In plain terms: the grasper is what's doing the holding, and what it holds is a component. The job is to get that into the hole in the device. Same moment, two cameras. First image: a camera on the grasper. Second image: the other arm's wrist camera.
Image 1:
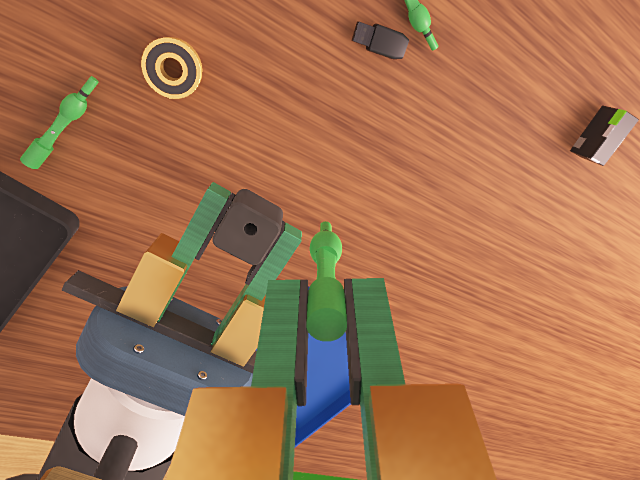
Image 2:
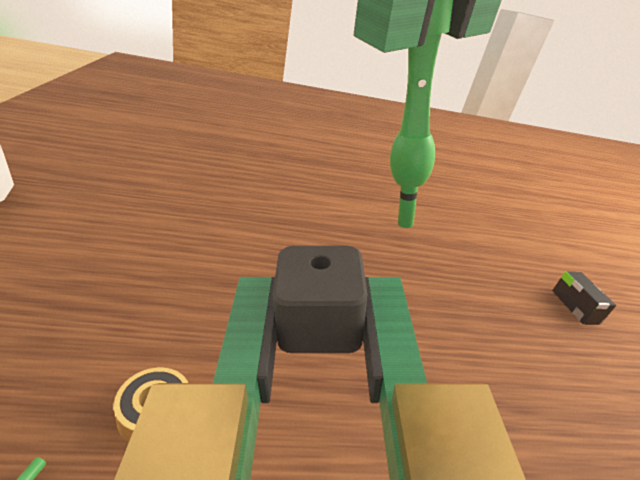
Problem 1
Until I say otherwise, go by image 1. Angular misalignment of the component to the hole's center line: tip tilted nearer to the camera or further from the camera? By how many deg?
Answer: 1° further

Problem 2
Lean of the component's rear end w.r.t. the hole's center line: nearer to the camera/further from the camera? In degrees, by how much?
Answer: 1° nearer

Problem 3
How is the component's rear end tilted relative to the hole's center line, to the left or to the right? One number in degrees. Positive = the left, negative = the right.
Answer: 2

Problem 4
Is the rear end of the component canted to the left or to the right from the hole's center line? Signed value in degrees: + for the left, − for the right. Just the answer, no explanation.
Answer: 2

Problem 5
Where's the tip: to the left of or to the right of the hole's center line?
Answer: right

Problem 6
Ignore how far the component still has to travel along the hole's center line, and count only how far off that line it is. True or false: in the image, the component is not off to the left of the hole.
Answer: True

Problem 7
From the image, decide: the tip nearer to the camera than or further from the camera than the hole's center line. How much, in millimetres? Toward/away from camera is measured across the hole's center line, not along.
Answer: 6.1 mm nearer

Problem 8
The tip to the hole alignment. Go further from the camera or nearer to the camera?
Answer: further
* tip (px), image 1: [325, 226]
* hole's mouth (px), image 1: [250, 229]
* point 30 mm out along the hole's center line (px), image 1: [239, 261]
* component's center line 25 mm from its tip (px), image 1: [325, 250]
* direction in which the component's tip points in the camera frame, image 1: [0.01, -0.40, 0.91]
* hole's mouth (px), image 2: [320, 262]
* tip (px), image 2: [405, 224]
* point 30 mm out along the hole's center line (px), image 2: [320, 166]
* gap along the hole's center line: 0.4 mm
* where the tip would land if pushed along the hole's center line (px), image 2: [405, 225]
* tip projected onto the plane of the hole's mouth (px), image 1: [325, 226]
